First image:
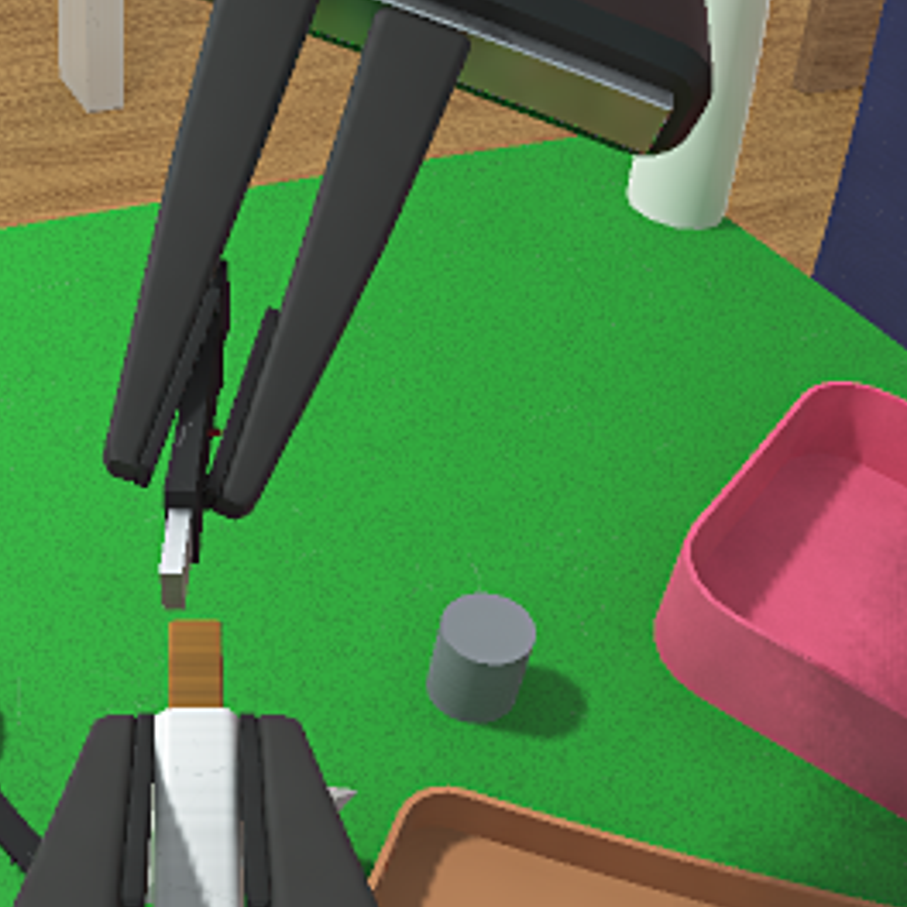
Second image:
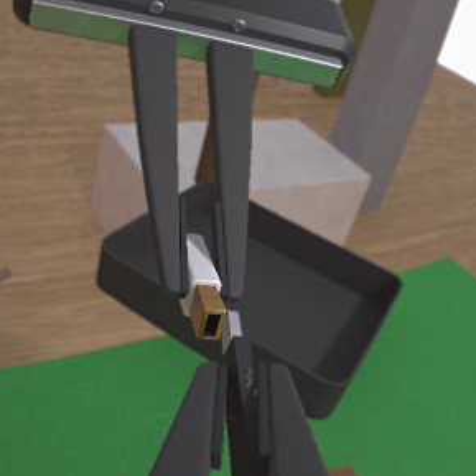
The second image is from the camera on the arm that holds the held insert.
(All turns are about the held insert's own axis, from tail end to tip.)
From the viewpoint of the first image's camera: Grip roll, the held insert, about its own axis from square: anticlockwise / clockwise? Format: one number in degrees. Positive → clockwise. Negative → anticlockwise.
-18

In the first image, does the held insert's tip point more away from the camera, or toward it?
toward
